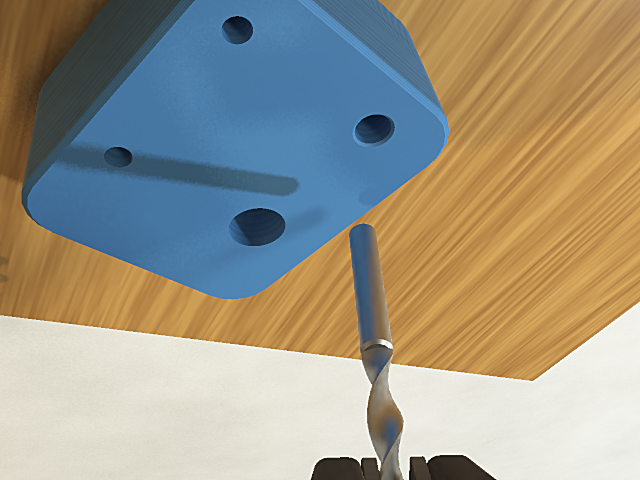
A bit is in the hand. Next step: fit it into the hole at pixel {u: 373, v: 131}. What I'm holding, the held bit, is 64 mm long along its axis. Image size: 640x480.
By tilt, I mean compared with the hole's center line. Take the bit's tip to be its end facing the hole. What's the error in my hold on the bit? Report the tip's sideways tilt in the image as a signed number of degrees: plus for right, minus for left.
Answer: 5°
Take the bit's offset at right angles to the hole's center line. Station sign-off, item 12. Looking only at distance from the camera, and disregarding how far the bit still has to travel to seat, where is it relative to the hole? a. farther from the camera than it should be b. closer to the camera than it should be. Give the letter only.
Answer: a
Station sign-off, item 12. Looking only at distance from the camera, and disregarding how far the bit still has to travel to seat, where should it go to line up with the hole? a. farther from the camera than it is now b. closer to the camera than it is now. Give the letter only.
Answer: b
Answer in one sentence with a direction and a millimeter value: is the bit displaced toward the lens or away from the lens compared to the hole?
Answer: It is displaced 13 mm away from the lens.
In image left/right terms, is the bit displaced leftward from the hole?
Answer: Yes
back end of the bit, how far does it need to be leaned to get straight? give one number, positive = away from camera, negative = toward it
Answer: +12°
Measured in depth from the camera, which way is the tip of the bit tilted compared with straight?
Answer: Away from the camera
